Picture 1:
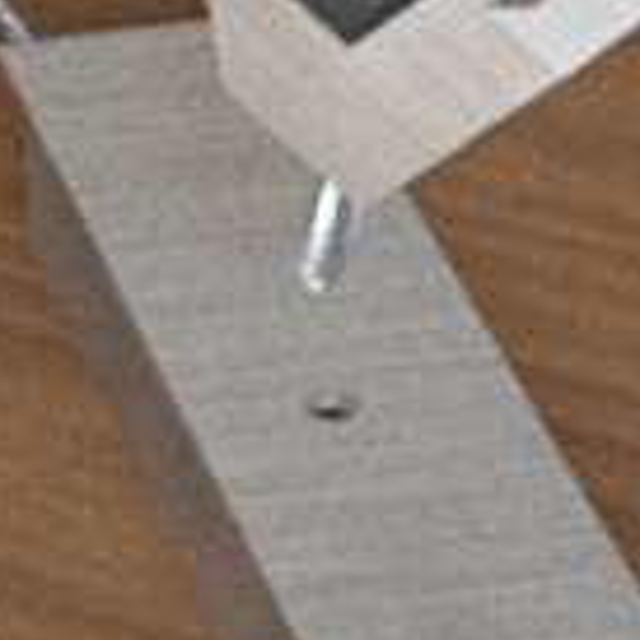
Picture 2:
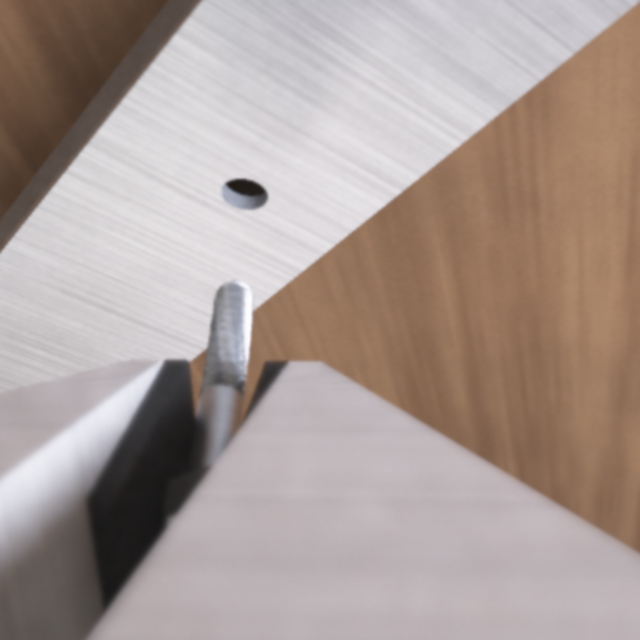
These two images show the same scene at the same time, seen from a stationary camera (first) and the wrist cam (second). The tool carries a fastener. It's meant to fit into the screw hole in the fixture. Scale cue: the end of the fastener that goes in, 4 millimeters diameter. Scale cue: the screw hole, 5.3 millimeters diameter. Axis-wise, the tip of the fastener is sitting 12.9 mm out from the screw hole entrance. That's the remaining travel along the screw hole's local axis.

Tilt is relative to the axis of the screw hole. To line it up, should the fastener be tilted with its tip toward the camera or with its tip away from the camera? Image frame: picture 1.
Tilt it 17.0° with its tip toward the camera.
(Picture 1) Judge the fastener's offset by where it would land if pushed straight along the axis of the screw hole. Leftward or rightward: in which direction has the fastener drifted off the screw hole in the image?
Leftward
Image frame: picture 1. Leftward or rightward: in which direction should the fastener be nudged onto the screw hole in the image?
Rightward
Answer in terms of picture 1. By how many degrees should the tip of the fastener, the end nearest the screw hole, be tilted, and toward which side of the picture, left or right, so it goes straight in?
12.3° to the right
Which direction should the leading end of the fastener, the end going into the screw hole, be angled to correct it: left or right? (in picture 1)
right
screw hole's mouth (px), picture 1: [330, 403]
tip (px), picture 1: [315, 273]
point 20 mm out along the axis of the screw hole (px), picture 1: [332, 204]
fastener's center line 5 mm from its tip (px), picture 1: [328, 234]
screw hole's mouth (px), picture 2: [244, 194]
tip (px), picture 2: [234, 295]
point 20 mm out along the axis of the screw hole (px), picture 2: [216, 346]
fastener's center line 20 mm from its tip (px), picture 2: [218, 425]
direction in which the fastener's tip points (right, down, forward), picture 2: [-0.09, -0.53, 0.84]
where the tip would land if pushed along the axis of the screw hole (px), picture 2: [250, 202]
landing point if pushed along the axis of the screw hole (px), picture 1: [314, 401]
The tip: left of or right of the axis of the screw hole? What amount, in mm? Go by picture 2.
right, 1 mm
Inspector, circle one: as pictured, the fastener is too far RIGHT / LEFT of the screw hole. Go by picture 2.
Right
